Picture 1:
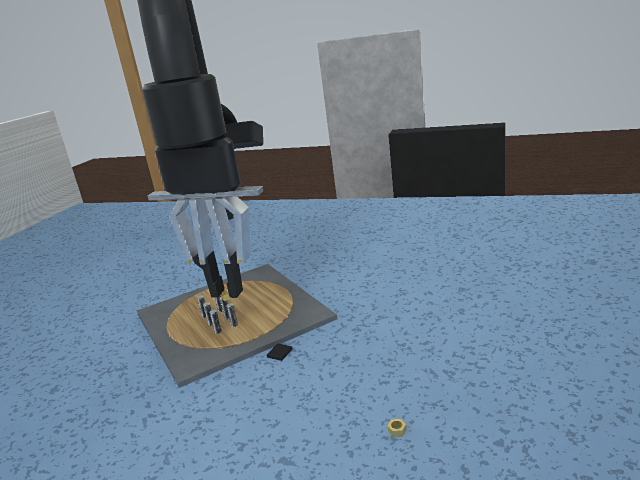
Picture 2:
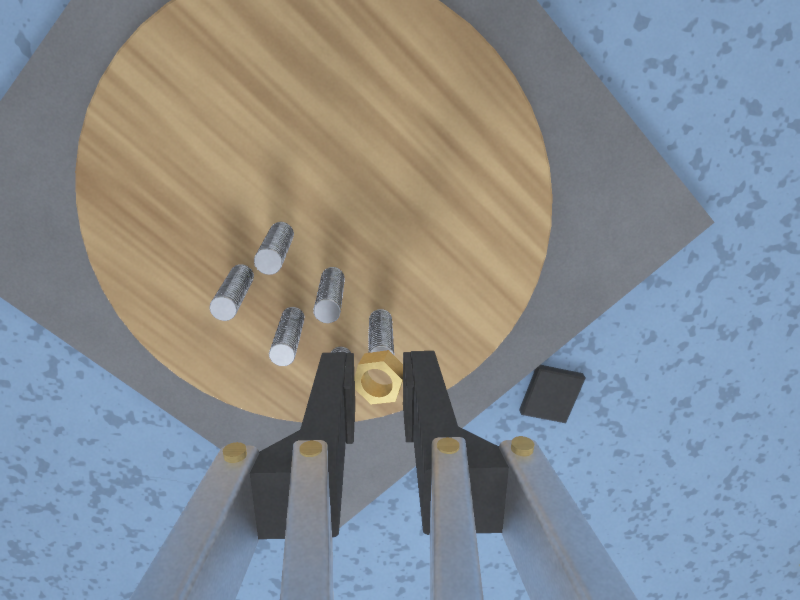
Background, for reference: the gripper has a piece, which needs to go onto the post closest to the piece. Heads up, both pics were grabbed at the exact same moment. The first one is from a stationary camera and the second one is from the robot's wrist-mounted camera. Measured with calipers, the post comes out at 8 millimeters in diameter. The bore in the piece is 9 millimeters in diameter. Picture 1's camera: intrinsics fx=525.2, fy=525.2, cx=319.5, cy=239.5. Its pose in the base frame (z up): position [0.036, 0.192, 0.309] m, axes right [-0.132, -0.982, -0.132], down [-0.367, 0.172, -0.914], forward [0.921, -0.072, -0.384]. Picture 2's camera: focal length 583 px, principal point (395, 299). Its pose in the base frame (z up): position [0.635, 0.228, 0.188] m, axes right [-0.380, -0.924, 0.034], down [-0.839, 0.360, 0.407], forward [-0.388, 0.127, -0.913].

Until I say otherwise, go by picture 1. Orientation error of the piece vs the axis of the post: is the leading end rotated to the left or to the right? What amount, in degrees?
12.5 deg right

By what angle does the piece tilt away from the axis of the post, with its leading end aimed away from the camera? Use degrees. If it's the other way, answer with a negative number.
-7.9

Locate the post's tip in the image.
(230, 304)

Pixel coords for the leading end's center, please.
(228, 297)

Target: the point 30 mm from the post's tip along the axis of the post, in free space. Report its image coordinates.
(224, 280)

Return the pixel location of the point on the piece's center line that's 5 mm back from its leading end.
(227, 293)

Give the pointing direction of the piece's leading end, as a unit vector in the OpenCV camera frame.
[0.37, 0.88, 0.29]

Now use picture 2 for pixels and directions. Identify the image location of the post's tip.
(381, 357)

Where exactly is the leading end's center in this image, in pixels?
(382, 370)

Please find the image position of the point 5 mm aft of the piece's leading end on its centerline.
(378, 379)

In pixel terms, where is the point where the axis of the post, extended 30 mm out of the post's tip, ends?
(382, 416)

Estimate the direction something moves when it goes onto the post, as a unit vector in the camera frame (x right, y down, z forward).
[-0.03, -0.41, 0.91]

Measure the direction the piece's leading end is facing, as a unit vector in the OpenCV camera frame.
[0.22, -0.39, 0.89]

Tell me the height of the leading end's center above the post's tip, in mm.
9

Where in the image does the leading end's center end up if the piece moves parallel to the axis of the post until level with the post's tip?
(382, 355)

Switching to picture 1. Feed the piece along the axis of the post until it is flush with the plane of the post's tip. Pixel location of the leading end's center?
(230, 304)
